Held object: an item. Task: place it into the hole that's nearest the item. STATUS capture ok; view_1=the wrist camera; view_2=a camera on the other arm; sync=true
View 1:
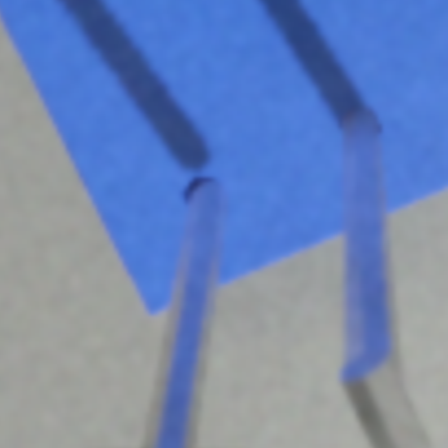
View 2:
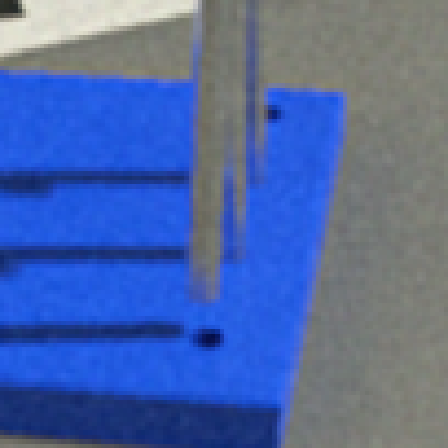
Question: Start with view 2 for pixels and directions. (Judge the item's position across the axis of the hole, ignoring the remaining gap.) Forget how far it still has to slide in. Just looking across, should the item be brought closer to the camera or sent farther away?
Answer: closer
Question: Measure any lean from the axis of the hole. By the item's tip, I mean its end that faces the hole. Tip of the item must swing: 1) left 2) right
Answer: 2
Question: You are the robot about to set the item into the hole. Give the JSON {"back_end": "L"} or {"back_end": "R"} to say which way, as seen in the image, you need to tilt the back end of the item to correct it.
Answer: {"back_end": "L"}
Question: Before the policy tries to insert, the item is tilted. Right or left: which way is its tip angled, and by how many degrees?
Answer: Left, 2 degrees
